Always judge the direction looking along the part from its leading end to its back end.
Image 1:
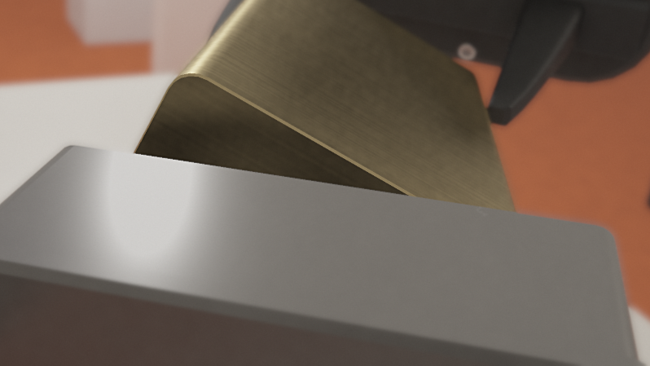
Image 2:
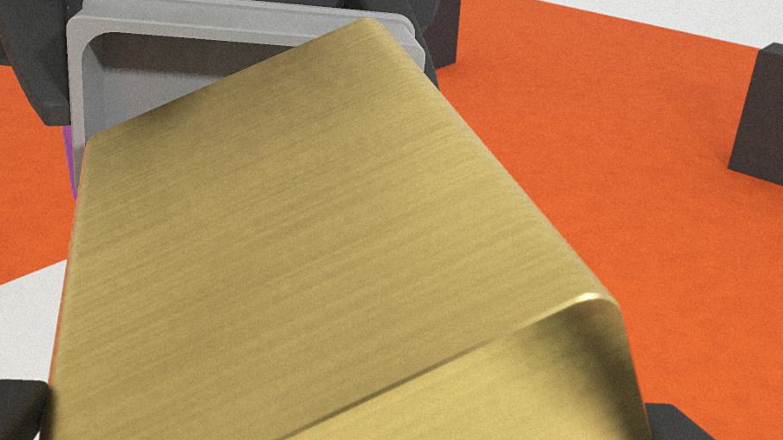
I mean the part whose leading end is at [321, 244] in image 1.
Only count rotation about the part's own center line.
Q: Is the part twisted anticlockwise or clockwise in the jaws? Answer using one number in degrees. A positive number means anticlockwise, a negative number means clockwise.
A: -24

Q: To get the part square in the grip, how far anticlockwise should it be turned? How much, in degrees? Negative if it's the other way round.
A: +24
